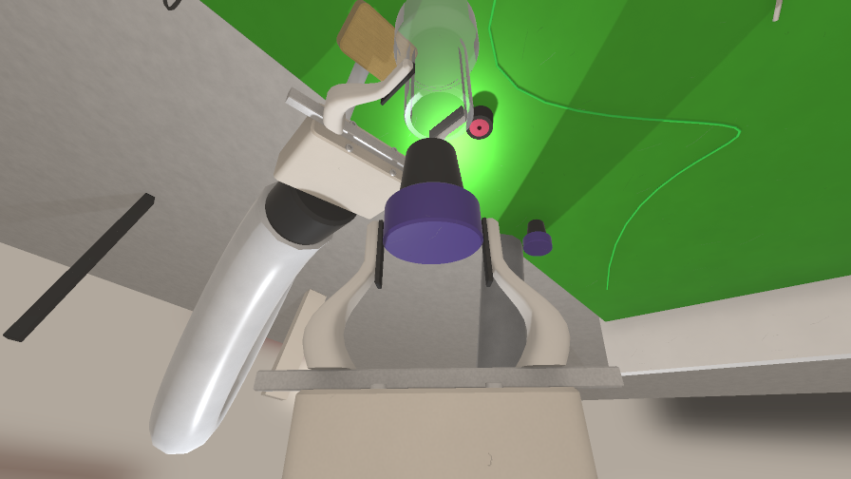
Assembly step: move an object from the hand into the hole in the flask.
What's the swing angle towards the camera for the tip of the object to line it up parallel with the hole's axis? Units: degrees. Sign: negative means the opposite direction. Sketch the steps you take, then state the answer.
If it were straight, the object would be seen about 47° from end-on
It's seen about 47° from end-on
Its back end leans 47 - 47 = 0°
Answer: 0

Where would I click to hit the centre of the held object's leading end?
(430, 156)

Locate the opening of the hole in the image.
(438, 117)

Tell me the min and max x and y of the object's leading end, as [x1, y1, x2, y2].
[405, 137, 456, 172]

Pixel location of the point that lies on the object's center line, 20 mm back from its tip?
(431, 191)

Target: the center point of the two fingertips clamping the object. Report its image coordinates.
(432, 222)

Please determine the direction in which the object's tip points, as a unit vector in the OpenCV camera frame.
[-0.01, -0.89, 0.46]

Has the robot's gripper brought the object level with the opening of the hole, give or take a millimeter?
No

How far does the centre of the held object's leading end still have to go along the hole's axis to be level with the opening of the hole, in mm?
26.2 mm

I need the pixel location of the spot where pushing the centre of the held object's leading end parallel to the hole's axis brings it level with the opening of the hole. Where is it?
(430, 117)

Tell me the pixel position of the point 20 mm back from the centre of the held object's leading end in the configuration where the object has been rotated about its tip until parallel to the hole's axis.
(431, 191)
